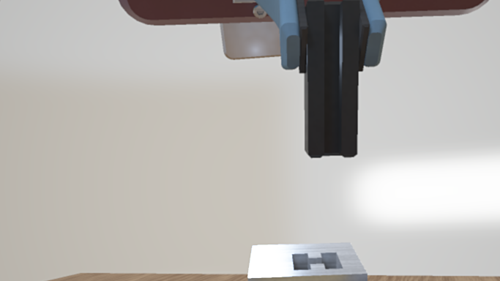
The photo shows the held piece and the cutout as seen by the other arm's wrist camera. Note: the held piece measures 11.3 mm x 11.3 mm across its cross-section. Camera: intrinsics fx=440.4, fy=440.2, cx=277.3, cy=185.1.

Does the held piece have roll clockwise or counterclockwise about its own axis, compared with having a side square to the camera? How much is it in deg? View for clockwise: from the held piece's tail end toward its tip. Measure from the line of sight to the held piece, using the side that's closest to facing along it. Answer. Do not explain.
Counterclockwise, 7°

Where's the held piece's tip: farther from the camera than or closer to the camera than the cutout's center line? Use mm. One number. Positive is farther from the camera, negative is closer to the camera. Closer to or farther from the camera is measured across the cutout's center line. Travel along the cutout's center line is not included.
0.4

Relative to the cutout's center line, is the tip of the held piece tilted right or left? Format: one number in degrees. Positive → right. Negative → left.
-1

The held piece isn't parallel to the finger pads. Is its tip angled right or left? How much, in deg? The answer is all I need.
Left, 1°

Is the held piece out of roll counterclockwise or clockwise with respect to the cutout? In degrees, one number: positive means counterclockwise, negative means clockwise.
0
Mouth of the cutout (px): (316, 260)
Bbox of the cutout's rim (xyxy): [291, 252, 342, 270]
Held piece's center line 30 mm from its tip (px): (330, 25)
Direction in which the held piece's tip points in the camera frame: [0.02, 0.98, 0.18]
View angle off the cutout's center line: 70°
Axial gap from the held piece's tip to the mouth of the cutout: 26.6 mm
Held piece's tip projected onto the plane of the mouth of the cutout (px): (331, 260)
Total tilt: 1°
